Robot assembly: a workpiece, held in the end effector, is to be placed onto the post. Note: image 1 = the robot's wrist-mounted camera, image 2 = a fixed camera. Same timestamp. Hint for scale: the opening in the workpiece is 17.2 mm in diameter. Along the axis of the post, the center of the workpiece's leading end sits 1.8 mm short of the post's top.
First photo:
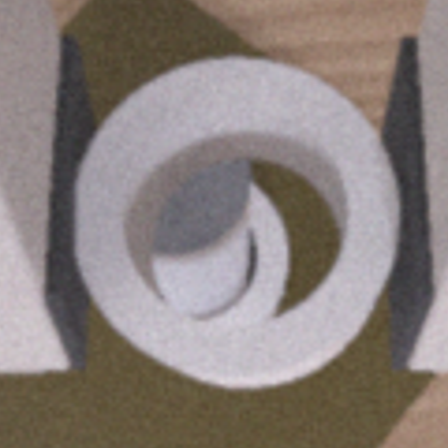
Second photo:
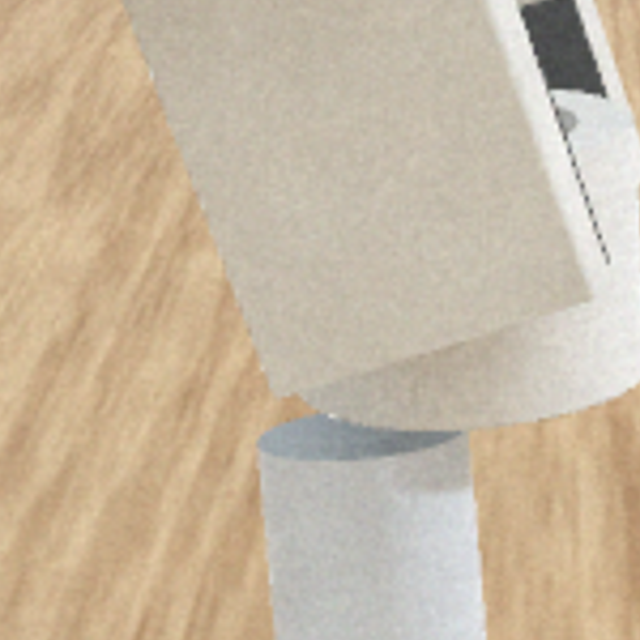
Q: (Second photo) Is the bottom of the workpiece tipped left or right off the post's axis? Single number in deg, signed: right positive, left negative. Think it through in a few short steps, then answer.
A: Bottom at (474, 377)
10 mm back along its center line: (464, 242)
If it were straight, that would be at (462, 240)
The difference has a component of 1.3 px right
At about 14.28 px/mm, that's 1.3 / 14.28 = 0.1 mm
Its top leans asin(0.1 / 10) = 1° that way, so its bottom points left
So: -1
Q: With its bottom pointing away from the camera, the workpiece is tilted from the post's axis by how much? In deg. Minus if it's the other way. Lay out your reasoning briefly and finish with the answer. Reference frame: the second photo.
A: If it were straight, the workpiece would be seen about 76° from end-on
It's seen about 73° from end-on
Its top leans 76 - 73 = 3° towards the camera, so its bottom points away from the camera
So: 3
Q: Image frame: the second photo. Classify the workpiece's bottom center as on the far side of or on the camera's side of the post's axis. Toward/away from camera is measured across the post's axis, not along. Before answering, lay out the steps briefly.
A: The second photo: bottom at (474, 377), post at (362, 432)
The first photo: bottom at (246, 250), post at (172, 179)
Let g be the gap along the axis, d the offset away from the second photo's camera, and s the offset to the right in the second photo
s ≈ 8.0 mm
In the second photo it looks 3.1 mm out along the axis: 0.97 g + 0.25 d = 3.1
In the first photo it looks 5.0 mm across the axis (right is positive): 1.0 d - 0.08 s = 5.0
Solving: g = 1.7 mm, d = 5.6 mm
So: Far side
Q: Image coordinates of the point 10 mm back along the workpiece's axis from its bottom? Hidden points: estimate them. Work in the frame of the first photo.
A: (240, 231)
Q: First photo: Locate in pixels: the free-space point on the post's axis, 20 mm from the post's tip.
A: (158, 120)
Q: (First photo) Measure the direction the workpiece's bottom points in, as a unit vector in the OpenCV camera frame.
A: [0.06, -0.07, 1.00]
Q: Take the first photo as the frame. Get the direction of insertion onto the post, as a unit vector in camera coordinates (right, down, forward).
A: [0.00, -0.05, 1.00]
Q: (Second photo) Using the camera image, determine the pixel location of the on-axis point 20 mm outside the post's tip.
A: (338, 150)
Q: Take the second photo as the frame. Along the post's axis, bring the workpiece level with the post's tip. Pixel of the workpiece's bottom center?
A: (476, 402)
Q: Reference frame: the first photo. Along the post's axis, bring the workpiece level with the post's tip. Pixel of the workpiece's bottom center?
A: (246, 253)
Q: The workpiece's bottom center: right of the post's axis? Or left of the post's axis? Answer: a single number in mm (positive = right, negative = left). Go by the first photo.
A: 6.8
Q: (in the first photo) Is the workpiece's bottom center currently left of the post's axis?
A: No
